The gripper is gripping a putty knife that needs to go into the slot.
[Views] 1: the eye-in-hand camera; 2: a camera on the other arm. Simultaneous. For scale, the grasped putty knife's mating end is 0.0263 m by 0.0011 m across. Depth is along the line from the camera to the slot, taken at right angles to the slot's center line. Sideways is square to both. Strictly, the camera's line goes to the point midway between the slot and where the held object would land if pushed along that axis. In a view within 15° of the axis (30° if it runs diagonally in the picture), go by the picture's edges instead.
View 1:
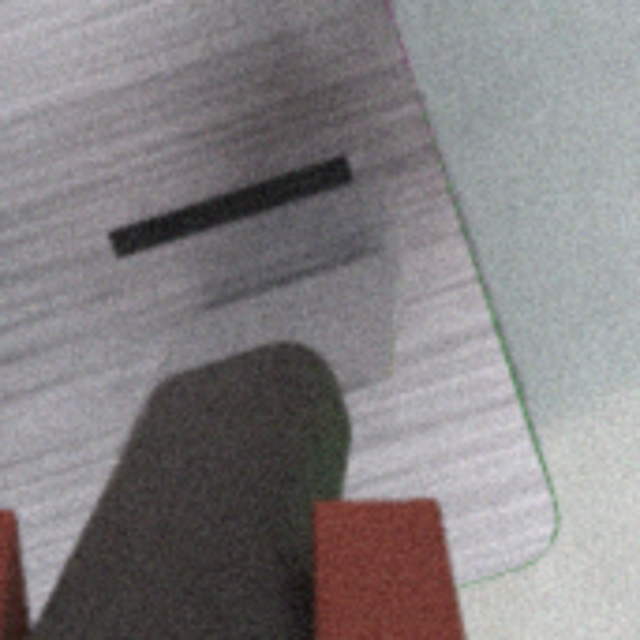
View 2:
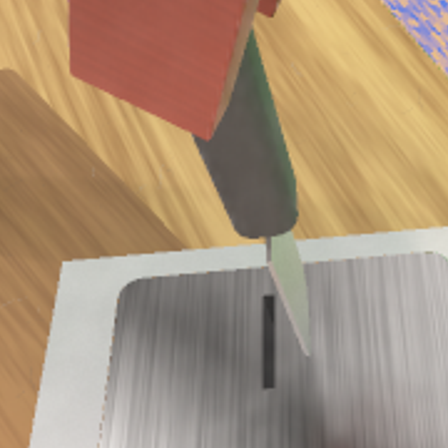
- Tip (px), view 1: [294, 285]
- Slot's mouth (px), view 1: [230, 207]
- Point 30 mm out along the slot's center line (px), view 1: [213, 274]
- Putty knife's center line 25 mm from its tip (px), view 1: [274, 345]
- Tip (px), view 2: [308, 322]
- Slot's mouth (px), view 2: [268, 340]
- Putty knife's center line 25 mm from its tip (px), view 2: [290, 271]
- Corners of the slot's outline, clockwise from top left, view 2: [262, 295], [275, 294], [275, 388], [262, 389]
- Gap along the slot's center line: 0.7 mm
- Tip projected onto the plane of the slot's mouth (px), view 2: [308, 323]
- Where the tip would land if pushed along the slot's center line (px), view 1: [294, 283]
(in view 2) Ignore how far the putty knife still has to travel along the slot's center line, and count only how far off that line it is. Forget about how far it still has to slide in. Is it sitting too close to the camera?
No
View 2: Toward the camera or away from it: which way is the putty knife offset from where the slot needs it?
Away
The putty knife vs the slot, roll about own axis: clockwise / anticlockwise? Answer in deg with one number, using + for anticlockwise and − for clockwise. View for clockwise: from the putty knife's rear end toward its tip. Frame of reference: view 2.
1
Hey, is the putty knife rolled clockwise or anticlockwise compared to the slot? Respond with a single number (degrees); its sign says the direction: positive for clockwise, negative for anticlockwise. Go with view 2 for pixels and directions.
-1
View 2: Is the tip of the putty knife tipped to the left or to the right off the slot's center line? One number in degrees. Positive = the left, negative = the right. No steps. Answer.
-2
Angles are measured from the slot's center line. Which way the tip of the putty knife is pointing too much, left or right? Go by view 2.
It points too much to the right.
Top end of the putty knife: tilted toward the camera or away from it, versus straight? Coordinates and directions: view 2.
Toward
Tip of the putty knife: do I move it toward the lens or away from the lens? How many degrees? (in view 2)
Toward the lens, 2°
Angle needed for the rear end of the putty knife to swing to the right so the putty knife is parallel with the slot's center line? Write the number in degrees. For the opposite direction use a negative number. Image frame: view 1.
3
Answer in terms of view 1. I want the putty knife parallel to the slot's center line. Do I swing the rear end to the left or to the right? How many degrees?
3° right
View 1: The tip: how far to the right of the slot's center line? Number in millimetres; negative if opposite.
7.3
